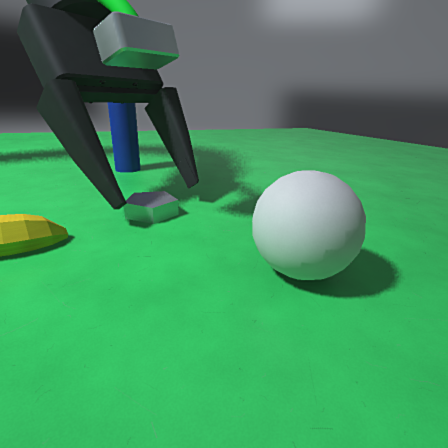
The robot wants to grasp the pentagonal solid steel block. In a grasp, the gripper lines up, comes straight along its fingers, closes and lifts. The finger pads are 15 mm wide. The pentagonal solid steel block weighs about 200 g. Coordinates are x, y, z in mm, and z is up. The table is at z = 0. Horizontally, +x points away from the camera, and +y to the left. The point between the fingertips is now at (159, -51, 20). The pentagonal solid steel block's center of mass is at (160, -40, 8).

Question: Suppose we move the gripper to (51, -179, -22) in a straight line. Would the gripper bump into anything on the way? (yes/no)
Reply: yes
